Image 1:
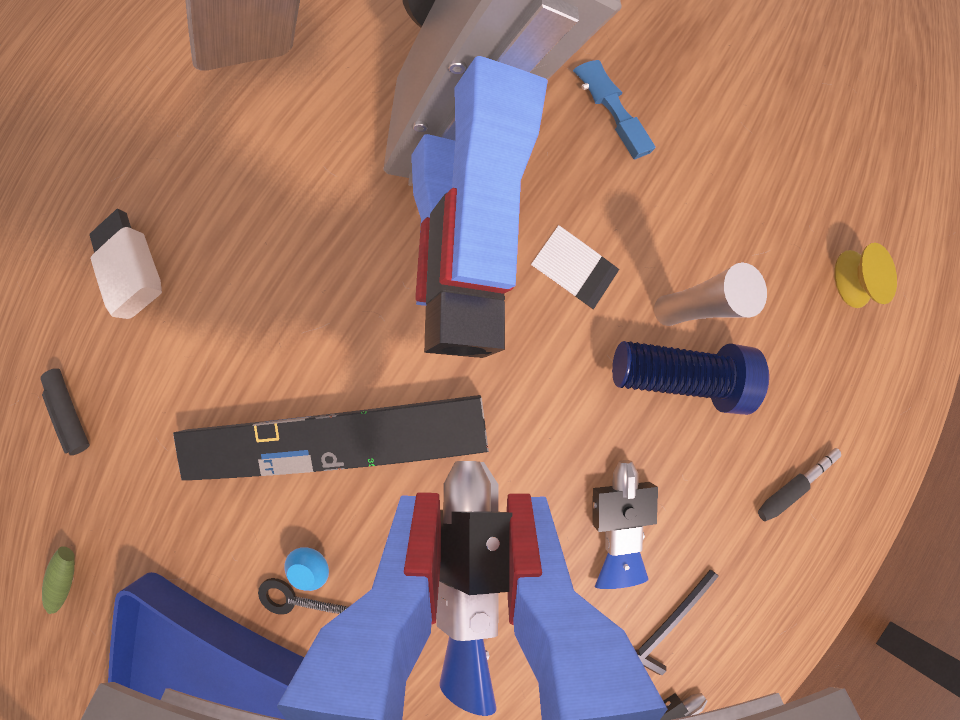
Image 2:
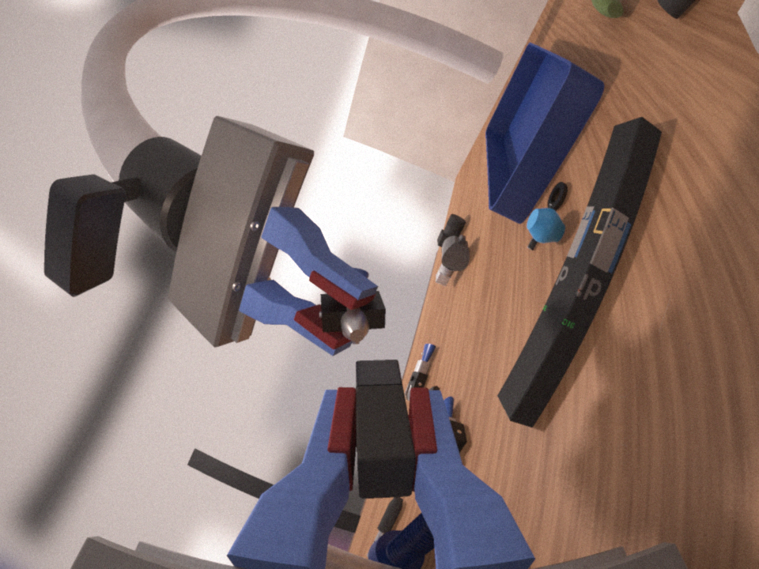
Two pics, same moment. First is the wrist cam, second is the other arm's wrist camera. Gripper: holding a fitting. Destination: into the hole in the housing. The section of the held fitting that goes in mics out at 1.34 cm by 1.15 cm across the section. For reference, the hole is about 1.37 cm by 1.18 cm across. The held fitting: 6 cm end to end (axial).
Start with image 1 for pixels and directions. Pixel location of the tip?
(467, 461)

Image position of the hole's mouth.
(463, 350)

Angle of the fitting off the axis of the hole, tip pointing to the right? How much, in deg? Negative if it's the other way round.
0

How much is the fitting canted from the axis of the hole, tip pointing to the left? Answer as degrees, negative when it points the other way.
0

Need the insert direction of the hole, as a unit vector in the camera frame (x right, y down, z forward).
[0.01, -0.98, 0.18]

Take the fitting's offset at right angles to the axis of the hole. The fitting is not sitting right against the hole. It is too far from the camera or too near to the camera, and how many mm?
Too near to the camera, by 7 mm.

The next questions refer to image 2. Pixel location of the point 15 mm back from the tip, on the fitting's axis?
(353, 317)

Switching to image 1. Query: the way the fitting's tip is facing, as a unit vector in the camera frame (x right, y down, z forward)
[0.01, -0.96, 0.29]

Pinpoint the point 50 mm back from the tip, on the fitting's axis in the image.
(466, 660)

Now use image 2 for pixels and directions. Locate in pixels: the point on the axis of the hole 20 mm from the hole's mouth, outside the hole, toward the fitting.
(374, 349)

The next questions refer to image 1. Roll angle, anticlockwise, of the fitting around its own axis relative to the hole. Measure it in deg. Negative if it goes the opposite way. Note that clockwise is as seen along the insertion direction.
1

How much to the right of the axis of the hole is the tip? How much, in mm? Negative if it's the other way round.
1

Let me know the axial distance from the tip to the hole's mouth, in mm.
29 mm

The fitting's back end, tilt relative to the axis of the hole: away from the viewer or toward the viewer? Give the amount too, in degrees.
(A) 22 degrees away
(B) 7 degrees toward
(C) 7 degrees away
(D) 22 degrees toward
B

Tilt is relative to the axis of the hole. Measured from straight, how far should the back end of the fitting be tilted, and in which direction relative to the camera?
7°, away from the camera

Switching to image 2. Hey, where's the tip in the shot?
(357, 335)

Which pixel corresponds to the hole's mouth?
(377, 381)

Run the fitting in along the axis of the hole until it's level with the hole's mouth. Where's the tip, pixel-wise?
(357, 379)

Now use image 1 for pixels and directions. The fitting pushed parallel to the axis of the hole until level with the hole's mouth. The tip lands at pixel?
(469, 345)

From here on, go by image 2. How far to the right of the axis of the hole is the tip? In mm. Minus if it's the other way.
-7

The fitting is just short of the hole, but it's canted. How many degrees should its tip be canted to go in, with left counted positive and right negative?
+6°

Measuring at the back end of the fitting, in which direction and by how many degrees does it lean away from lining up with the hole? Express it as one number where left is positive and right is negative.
+6°
